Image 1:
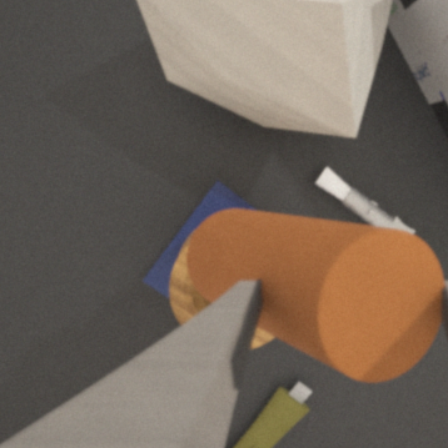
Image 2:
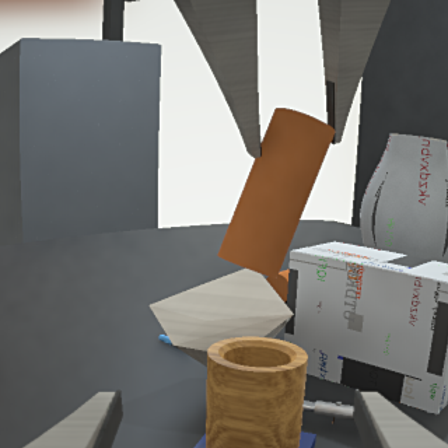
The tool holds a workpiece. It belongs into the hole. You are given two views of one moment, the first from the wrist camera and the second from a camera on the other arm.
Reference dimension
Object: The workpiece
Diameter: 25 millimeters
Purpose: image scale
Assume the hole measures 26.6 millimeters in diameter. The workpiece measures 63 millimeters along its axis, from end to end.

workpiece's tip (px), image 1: x=236, y=259
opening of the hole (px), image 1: x=235, y=290
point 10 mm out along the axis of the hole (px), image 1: x=236, y=297
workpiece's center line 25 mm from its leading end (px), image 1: x=280, y=273
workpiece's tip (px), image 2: x=247, y=266
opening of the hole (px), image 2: x=257, y=352
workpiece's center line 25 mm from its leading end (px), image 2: x=270, y=207
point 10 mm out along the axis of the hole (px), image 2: x=259, y=328
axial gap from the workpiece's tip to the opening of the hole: 31.1 mm
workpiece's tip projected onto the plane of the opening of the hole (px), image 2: x=243, y=340
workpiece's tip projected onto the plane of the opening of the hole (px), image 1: x=233, y=243

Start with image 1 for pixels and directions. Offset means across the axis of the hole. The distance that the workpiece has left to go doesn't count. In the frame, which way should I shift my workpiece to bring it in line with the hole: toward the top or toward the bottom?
bottom

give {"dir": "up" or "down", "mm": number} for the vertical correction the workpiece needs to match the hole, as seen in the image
{"dir": "down", "mm": 14.6}

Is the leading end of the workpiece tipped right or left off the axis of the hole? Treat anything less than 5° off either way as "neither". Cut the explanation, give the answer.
left

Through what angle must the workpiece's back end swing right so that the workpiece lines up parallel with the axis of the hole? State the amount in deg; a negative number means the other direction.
-20.1

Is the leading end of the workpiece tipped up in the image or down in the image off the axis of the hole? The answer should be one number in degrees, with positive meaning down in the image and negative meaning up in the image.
0.4

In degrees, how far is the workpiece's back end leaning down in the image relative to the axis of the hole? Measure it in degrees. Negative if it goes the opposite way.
-0.4
